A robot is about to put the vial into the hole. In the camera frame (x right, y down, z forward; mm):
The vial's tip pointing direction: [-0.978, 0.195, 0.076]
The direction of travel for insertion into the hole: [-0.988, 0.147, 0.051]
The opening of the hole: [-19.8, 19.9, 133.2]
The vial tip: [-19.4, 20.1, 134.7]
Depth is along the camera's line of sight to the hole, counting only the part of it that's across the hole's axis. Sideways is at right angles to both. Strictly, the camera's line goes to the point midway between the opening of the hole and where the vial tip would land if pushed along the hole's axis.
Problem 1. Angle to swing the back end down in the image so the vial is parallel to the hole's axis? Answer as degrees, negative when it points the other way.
3

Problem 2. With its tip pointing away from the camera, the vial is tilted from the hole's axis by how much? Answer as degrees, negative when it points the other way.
2

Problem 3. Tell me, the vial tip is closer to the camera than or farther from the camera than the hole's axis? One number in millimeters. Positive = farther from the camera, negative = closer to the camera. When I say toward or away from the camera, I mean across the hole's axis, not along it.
2
